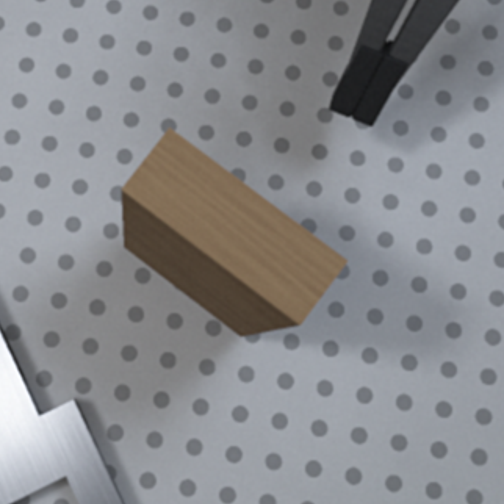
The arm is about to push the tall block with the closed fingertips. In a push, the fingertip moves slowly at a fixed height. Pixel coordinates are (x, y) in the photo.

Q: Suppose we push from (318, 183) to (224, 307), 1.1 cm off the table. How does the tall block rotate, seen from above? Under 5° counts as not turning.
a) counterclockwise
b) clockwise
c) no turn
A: b
